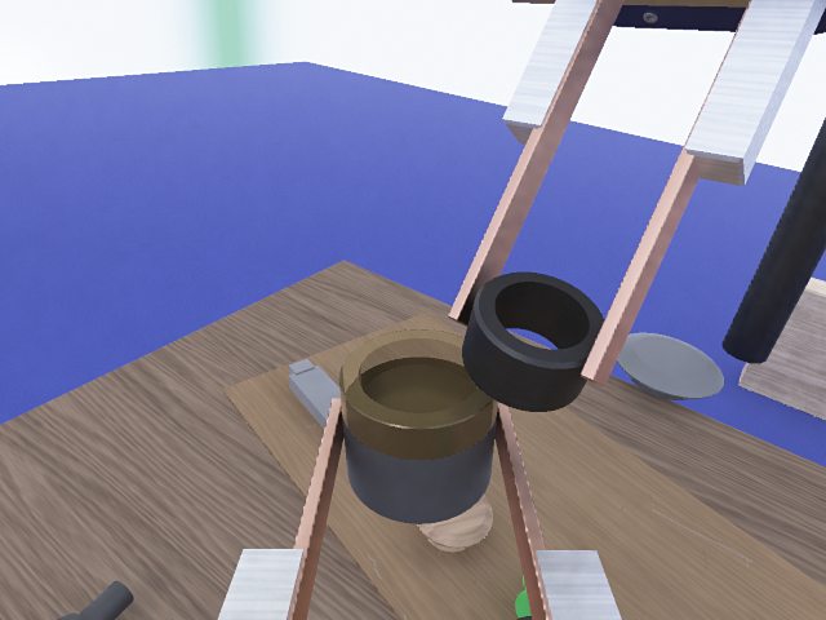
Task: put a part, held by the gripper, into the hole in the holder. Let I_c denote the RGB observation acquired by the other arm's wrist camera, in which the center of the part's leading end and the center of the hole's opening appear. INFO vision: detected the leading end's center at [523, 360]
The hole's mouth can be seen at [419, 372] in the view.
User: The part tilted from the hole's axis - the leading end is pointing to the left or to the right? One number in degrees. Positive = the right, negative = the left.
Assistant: -9
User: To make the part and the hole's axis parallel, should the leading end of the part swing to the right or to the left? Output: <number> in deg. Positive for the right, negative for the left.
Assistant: 9
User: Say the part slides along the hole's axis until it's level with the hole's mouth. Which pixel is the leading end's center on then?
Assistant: [521, 377]
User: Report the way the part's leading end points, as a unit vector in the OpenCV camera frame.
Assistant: [-0.12, 0.71, 0.69]
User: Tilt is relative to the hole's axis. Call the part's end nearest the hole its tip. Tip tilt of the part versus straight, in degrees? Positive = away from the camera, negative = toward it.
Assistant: +12°
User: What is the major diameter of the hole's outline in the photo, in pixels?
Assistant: 122 px
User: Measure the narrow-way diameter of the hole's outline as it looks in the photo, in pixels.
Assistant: 75 px
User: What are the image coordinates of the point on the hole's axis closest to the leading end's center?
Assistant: [419, 355]
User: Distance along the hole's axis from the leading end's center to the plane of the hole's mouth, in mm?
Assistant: 6.7 mm
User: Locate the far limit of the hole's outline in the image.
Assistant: [425, 338]
